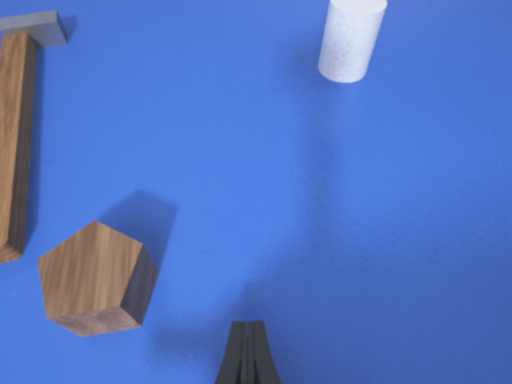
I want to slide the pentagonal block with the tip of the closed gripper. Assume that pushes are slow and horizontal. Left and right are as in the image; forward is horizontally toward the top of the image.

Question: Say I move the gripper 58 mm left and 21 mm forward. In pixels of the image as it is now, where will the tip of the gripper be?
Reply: [124, 289]

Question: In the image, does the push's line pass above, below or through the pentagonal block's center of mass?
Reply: Through it

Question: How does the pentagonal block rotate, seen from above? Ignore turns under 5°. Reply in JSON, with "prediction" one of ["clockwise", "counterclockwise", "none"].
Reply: {"prediction": "none"}

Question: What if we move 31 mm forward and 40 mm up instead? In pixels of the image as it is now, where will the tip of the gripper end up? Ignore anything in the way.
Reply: [248, 228]

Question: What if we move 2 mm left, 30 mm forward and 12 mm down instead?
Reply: [245, 279]

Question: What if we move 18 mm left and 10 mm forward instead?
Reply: [208, 313]
